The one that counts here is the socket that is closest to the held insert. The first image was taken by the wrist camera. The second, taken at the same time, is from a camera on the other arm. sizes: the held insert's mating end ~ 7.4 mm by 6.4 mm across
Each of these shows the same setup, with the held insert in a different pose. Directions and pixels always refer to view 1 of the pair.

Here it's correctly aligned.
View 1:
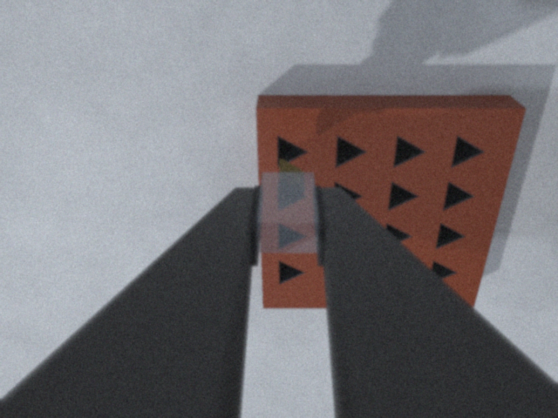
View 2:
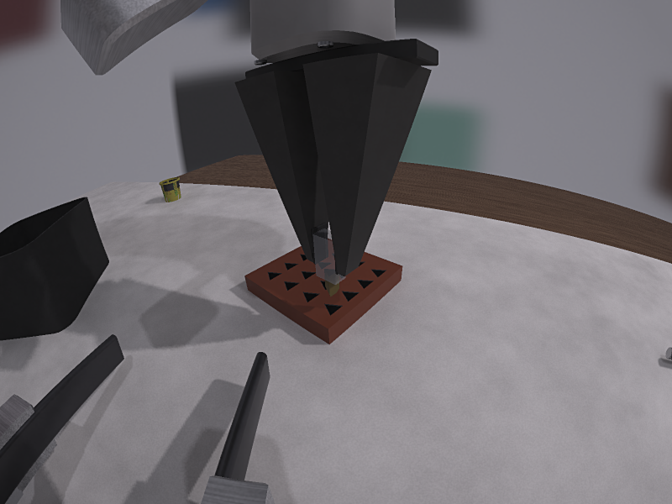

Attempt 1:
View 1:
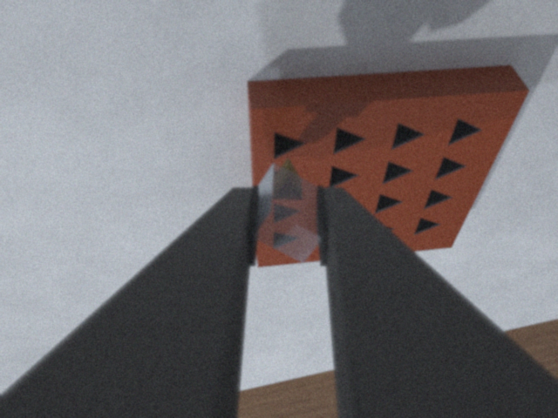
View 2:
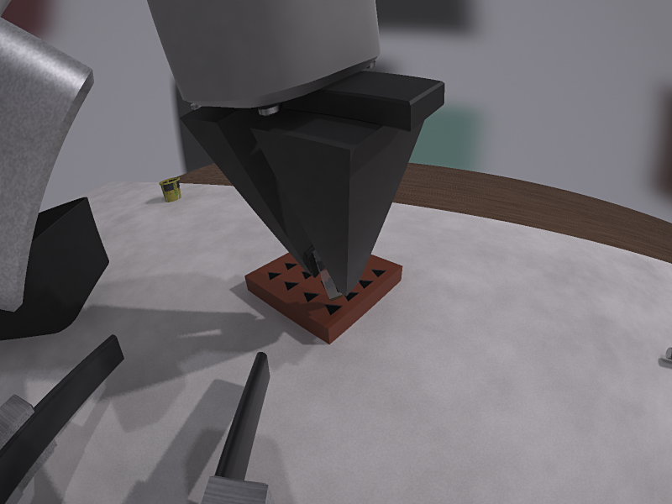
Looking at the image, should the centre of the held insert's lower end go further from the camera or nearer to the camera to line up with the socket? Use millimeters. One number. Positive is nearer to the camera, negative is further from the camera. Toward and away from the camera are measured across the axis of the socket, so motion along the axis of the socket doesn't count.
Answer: 3.1

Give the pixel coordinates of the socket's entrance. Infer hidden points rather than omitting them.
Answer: [284, 145]

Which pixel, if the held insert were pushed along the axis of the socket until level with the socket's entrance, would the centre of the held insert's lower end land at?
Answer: [285, 153]
